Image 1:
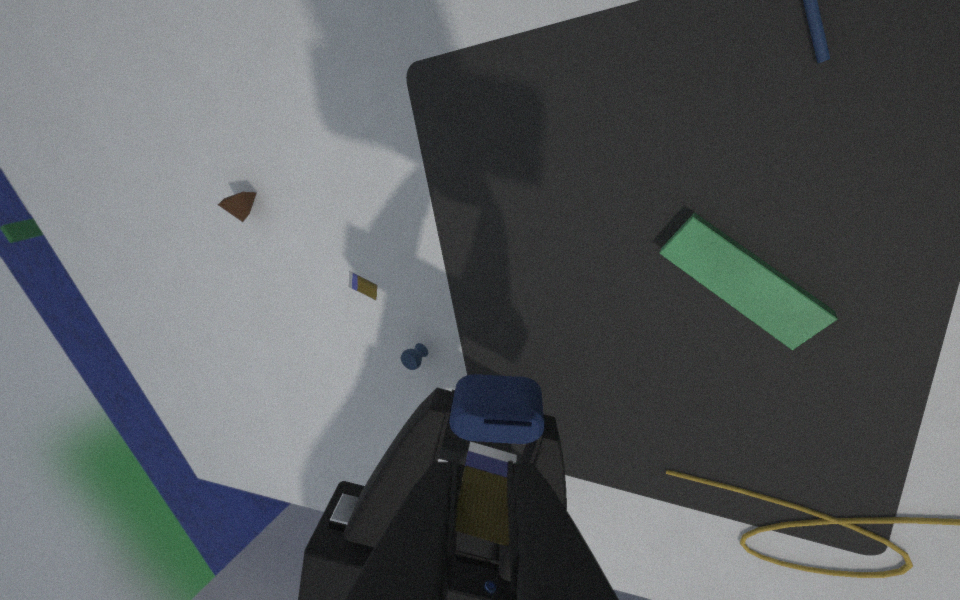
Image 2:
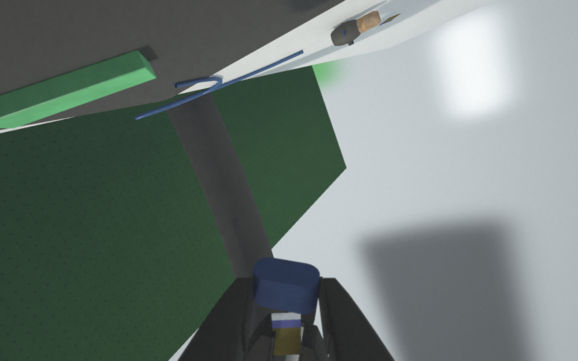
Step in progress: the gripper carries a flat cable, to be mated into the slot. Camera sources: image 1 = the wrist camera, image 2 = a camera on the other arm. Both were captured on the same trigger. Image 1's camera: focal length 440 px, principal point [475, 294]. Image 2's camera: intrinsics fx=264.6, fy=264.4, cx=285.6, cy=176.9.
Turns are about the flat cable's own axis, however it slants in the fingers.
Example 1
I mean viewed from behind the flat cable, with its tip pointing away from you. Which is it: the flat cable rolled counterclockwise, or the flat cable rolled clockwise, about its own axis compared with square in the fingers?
Clockwise

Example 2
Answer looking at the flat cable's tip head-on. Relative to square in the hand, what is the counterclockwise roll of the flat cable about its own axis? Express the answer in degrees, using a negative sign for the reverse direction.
14

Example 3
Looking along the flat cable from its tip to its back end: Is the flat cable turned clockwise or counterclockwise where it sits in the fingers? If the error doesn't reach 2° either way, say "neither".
Counterclockwise
